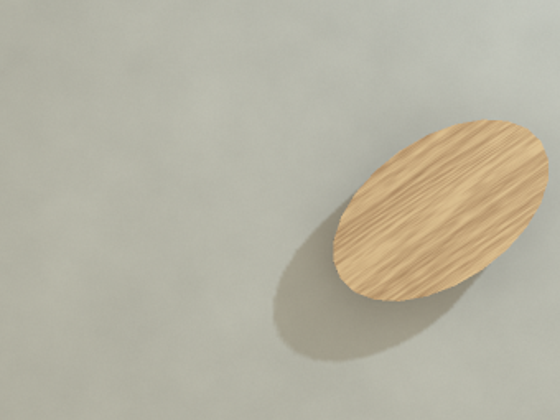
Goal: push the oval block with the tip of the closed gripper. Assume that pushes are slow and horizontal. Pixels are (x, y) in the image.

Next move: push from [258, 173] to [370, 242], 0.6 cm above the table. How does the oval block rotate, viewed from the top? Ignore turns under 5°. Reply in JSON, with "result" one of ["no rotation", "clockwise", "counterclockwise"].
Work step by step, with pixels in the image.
In the image, it goes mostly right.
The center of mass is at [438, 211].
The push's line passes below the center of mass.
Pushing right, below the center of mass, turns it counterclockwise.
Answer: {"result": "counterclockwise"}
